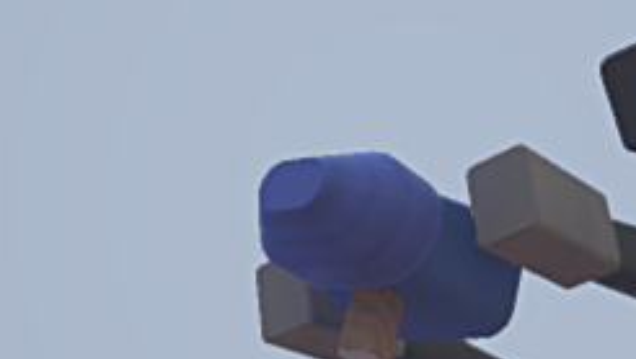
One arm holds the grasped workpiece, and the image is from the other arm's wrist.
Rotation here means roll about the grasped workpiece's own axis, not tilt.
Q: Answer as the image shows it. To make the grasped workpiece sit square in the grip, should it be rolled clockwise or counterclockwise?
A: counterclockwise
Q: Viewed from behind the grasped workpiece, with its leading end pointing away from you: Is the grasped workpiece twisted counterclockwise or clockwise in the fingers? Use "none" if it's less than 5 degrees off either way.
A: counterclockwise
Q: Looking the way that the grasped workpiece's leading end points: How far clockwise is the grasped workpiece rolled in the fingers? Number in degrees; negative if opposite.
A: -19
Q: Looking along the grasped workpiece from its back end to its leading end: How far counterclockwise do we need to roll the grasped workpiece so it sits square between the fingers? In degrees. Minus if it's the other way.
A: -19
